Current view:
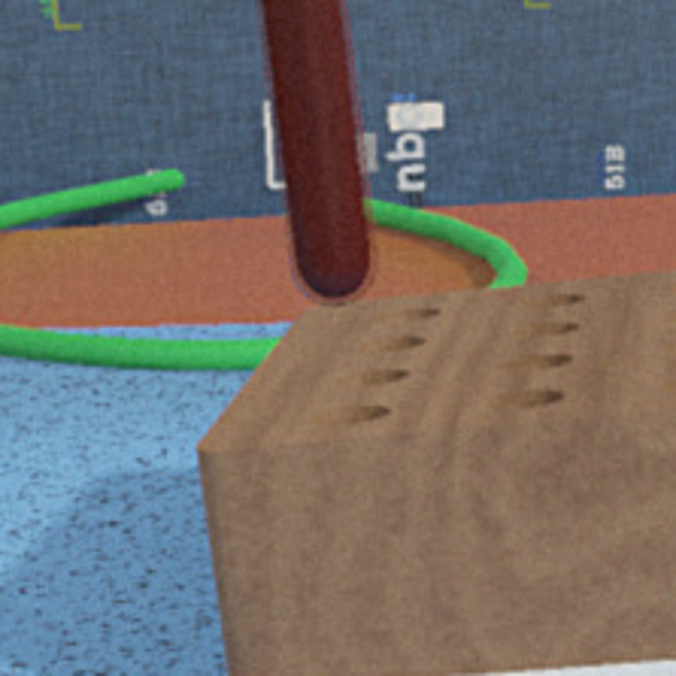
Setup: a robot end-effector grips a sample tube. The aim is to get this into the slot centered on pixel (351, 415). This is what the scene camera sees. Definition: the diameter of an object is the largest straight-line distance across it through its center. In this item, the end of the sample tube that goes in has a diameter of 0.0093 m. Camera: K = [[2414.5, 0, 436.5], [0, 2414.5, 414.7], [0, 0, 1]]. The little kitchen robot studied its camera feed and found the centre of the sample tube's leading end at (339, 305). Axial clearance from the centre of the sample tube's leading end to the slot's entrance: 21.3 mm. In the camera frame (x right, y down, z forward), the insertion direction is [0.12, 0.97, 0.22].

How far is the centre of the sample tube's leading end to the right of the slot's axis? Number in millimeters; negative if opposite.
+0.2

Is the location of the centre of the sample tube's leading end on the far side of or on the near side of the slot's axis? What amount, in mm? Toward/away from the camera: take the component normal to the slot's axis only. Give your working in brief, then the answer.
Leading end at (339, 305), slot at (351, 415)
Gap along the axis ≈ 21.3 mm
Pushed straight in, it lands at (363, 500)
Its miss has a component of 85.3 px to the near side
Scale that way ≈ 2.01 px/mm
Offset = 85.3 / 2.01 = 42.4 mm
=> near side, 42.4 mm
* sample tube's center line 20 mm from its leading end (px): (315, 114)
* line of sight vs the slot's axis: 78°
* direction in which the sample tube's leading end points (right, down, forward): [0.11, 0.97, 0.22]
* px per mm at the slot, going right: 8.1
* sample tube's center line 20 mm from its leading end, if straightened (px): (314, 114)
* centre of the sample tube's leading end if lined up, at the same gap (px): (330, 246)
